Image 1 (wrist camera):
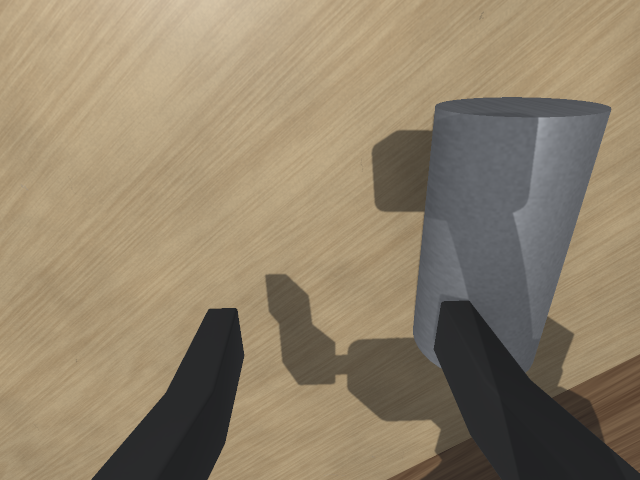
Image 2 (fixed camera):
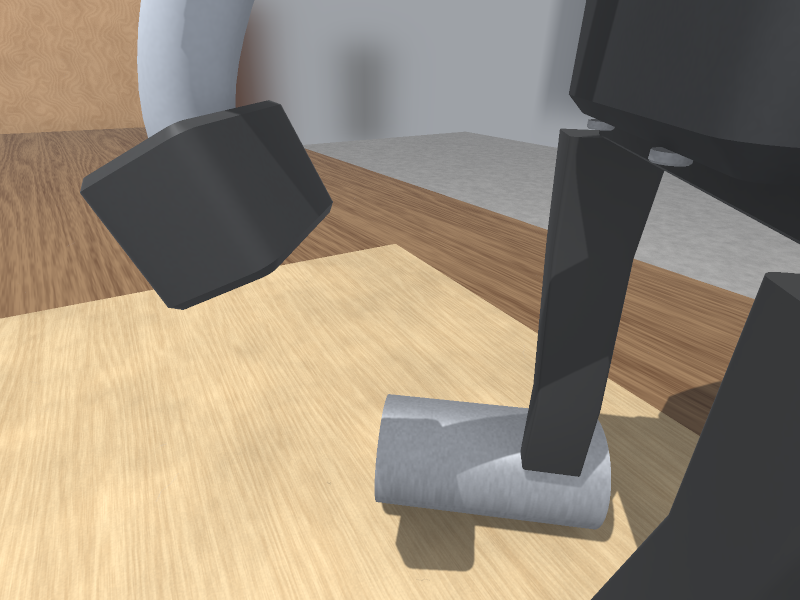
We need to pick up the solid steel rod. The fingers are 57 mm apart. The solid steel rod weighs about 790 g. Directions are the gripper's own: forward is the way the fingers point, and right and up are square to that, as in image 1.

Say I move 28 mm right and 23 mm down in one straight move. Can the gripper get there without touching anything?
No

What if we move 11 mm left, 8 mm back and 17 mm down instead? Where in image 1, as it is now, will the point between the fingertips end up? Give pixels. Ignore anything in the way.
(304, 396)

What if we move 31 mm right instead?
(444, 326)
